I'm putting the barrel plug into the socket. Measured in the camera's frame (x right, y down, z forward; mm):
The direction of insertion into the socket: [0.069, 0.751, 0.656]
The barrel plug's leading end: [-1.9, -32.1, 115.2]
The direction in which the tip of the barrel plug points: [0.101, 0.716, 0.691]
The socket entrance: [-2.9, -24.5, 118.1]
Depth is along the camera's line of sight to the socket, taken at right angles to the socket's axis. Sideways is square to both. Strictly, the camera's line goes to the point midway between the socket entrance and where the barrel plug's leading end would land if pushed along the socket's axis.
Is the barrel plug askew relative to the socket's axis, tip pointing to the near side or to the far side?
Far side

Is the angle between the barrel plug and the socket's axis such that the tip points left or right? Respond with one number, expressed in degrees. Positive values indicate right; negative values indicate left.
2

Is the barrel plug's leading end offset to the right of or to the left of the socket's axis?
Right
